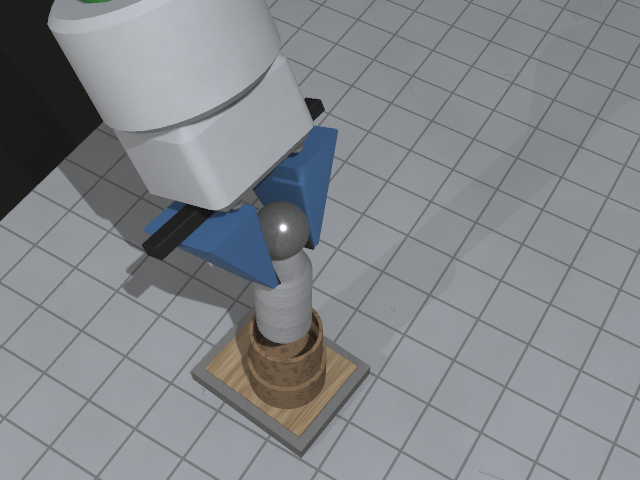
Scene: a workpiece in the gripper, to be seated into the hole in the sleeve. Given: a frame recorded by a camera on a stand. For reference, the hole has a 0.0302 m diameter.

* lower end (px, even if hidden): (284, 319)
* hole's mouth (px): (286, 329)
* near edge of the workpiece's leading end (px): (285, 343)
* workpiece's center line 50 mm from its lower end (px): (281, 256)
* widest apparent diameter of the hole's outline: 67 px
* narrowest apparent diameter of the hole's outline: 57 px
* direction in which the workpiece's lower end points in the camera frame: [-0.01, 0.58, 0.81]
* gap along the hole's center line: 5.3 mm
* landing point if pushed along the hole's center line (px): (284, 325)
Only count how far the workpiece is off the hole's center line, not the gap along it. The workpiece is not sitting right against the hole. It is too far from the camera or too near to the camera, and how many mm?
Too far from the camera, by 1.9 mm.
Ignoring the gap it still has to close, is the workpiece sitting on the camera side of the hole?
No
